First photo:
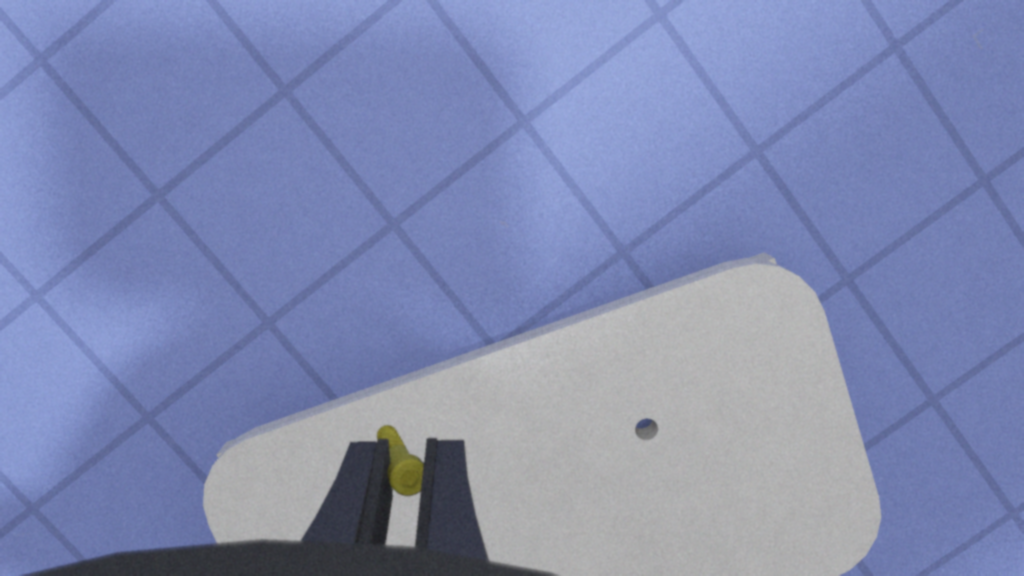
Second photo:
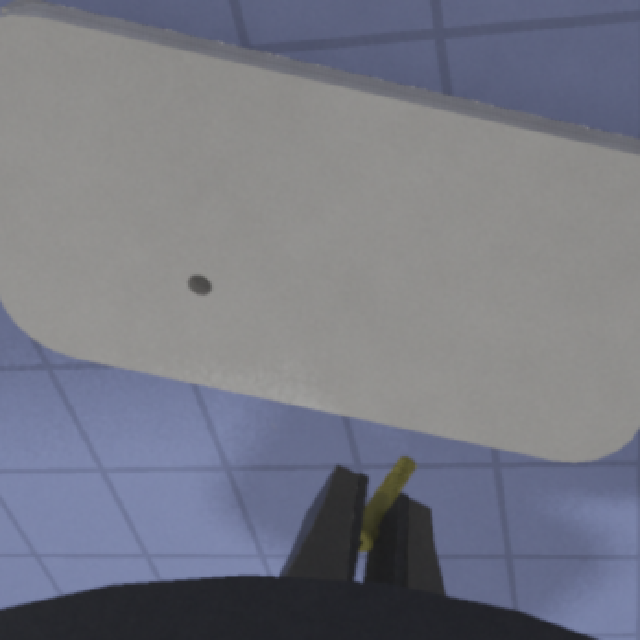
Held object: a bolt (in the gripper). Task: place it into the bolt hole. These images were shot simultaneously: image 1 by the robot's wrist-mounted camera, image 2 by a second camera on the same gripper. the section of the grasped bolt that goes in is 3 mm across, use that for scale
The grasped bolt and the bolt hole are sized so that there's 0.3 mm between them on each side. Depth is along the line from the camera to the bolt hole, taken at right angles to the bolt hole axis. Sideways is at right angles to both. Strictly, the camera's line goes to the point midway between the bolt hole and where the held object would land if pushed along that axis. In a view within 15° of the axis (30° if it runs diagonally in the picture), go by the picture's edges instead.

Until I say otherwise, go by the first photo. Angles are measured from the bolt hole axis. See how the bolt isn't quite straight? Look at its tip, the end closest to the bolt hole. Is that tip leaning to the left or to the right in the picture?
Left
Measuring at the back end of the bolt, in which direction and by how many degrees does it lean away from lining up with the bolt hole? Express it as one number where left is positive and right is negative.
-16.3°
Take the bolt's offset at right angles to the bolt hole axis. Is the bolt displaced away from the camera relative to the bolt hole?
No
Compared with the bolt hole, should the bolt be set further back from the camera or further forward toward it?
Further back
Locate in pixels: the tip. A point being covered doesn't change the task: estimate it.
(386, 434)
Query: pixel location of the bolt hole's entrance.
(646, 429)
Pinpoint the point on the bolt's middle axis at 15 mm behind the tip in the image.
(407, 473)
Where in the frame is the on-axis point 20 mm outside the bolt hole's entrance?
(672, 485)
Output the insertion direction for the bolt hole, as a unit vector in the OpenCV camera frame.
[-0.02, -0.21, 0.98]
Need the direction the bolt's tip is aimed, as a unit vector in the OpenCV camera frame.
[-0.30, -0.16, 0.94]
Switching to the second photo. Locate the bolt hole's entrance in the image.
(199, 285)
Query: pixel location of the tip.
(407, 463)
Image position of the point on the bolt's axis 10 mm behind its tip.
(377, 506)
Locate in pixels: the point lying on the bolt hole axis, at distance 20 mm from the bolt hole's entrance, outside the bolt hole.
(143, 374)
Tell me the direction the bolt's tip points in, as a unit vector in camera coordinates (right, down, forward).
[0.35, -0.47, 0.81]
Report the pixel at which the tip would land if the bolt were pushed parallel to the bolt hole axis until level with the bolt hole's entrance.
(417, 416)
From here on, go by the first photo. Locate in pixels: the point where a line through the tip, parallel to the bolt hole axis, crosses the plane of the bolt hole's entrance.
(394, 409)
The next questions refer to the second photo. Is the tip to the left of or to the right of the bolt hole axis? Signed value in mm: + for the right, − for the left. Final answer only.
36.6
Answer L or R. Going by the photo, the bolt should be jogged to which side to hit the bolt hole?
L
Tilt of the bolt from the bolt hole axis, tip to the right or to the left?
Right
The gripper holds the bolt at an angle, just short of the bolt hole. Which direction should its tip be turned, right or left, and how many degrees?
Left, 16.3 degrees
